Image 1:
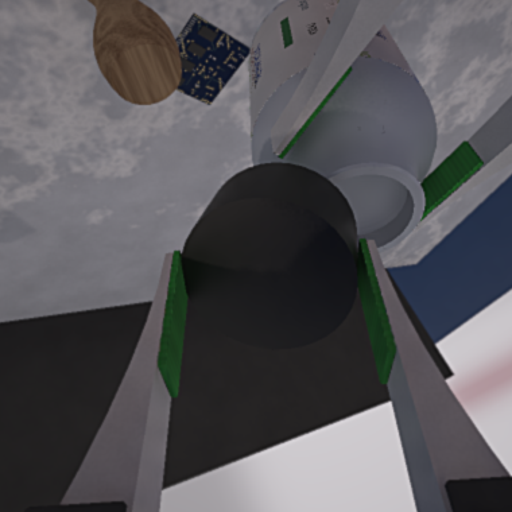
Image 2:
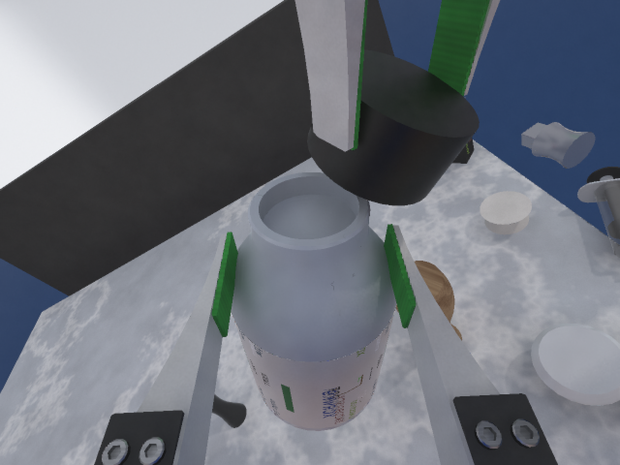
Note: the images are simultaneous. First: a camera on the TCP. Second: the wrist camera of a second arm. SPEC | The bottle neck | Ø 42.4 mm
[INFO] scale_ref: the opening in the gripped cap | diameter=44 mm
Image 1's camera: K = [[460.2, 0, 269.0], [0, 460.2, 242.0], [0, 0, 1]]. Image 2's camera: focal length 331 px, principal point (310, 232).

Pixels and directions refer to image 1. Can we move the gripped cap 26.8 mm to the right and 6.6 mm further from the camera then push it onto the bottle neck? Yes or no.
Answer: No. Swing the gripped cap's back end 8 deg to the right and 18 deg further from the camera, pivoting on its leading end. Then make that move, and guide it straight on.
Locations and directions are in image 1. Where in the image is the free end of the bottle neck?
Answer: (361, 216)
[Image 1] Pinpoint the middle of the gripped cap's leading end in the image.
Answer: (280, 234)
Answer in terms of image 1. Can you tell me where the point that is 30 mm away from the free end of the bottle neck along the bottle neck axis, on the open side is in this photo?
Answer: (380, 285)
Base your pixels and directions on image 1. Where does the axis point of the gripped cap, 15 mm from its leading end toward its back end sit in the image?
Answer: (273, 258)
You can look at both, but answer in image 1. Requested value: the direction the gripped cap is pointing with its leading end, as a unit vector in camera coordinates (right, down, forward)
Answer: [0.16, -0.48, 0.86]
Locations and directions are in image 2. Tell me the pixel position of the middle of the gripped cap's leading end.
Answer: (370, 158)
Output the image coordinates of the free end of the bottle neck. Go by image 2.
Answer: (308, 204)
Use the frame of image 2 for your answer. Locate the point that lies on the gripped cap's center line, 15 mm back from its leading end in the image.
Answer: (389, 122)
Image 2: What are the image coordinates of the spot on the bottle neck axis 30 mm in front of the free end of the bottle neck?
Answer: (304, 121)
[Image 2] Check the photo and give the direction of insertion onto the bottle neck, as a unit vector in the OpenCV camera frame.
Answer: [0.04, 0.73, 0.68]
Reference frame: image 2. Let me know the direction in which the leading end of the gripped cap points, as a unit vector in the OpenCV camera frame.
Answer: [-0.29, 0.63, 0.72]
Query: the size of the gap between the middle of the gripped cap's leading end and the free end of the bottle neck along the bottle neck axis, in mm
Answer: 8.2
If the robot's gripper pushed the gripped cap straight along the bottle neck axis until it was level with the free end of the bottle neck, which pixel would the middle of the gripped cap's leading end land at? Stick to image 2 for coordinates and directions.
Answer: (368, 177)
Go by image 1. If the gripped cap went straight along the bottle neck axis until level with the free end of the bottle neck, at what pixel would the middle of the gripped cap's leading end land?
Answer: (279, 217)
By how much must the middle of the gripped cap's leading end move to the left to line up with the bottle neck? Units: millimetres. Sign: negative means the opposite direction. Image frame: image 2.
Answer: 21.3
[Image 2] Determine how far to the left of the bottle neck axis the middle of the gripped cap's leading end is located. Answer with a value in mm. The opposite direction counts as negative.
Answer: -21.3
